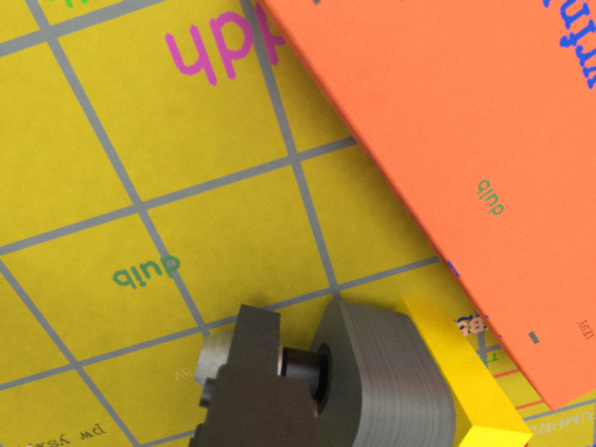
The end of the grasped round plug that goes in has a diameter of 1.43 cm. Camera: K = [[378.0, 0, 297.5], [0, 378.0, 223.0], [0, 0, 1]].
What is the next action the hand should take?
It's lined up and straight, so guide it straight in.
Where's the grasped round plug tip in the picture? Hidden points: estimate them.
[318, 377]
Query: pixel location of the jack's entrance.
[320, 377]
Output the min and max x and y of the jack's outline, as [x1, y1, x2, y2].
[312, 352, 328, 404]
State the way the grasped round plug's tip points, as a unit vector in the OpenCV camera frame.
[0.96, 0.23, 0.19]
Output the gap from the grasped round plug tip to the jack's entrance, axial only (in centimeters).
0.07
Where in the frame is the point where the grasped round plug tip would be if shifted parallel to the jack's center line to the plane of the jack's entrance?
[320, 378]
